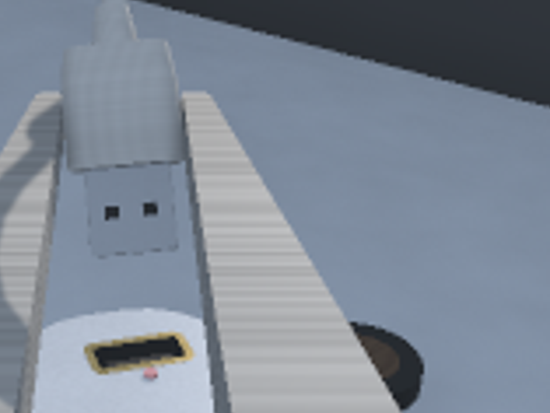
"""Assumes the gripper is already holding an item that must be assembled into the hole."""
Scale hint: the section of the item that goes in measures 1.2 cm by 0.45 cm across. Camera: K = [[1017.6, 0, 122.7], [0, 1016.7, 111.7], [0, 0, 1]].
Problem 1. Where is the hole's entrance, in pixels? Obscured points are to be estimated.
x=138, y=352

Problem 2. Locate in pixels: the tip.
x=135, y=253

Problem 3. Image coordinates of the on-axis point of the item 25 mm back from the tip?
x=118, y=76

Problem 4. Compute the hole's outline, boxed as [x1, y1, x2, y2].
[91, 335, 187, 369]

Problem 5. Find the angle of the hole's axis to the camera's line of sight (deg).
55°

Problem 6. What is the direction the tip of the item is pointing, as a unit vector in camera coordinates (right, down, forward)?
[0.10, 0.98, -0.17]

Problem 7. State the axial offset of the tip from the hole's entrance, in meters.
0.0139 m

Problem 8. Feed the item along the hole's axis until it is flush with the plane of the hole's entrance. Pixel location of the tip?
x=132, y=338

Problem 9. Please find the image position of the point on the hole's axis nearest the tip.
x=141, y=265

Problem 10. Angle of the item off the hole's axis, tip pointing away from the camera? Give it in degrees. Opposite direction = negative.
-31

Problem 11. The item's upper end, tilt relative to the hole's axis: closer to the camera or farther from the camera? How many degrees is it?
farther, 31°

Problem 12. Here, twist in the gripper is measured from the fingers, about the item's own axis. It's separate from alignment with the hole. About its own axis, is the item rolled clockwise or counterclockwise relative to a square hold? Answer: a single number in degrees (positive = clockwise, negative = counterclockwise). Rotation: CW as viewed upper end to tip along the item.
1

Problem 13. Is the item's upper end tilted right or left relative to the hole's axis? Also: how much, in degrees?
left, 8°

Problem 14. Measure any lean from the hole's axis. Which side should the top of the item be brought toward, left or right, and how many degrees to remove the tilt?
Right, 8°

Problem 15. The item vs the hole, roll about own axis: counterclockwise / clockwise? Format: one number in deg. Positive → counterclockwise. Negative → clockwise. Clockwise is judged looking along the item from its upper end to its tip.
-16

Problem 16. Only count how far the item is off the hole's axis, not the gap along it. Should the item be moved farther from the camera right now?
No

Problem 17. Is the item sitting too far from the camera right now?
Yes

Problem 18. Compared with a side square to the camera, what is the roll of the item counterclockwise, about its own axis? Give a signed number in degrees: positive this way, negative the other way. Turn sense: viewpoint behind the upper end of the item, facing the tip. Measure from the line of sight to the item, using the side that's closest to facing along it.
0

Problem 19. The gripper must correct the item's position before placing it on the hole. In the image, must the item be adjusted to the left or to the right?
To the right

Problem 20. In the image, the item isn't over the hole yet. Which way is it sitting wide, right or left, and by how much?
Left, 1.0 mm
